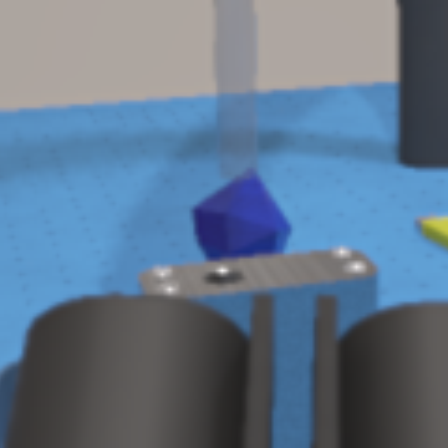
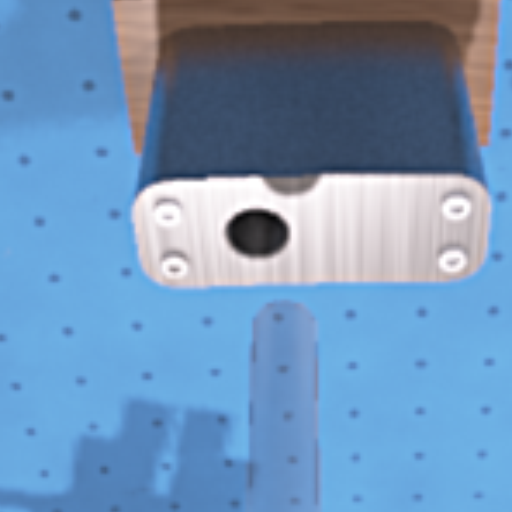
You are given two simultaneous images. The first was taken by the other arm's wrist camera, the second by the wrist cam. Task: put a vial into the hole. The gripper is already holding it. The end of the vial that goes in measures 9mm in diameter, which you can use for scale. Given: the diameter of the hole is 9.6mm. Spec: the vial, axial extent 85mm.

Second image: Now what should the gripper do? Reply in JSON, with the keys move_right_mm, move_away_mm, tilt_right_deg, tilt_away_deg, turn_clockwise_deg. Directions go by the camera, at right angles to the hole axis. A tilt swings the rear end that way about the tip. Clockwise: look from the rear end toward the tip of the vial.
{"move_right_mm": -4.3, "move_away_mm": 2.2, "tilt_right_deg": 0, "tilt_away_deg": 0, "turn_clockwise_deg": 0}
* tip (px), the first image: (237, 175)
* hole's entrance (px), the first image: (223, 276)
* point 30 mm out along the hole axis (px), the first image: (220, 149)
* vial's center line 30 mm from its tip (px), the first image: (235, 45)
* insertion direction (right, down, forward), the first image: [0.01, 0.98, 0.20]
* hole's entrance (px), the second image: (257, 234)
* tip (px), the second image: (284, 321)
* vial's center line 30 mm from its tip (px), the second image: (283, 481)
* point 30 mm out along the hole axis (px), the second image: (253, 366)
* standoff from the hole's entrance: 23.1 mm
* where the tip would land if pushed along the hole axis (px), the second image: (285, 223)
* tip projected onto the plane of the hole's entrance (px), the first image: (240, 271)

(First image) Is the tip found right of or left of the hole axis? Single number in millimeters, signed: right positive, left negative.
3.9
